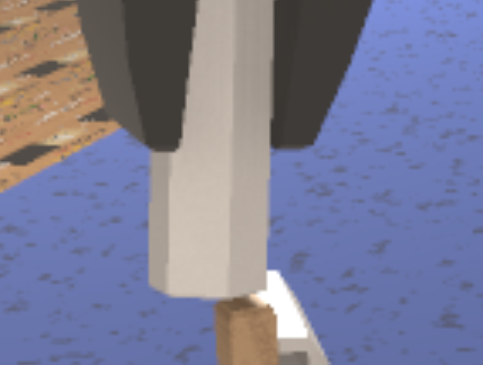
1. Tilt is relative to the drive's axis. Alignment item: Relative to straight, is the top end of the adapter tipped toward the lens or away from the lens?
The top end is tipped 8.1° away from the lens.

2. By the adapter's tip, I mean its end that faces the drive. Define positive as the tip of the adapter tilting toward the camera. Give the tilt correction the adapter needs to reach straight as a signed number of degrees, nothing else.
-8.1

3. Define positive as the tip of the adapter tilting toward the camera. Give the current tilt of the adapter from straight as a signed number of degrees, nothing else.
8.1

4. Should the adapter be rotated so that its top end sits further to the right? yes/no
no

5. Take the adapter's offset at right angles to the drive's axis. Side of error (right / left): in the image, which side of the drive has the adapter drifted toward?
Left
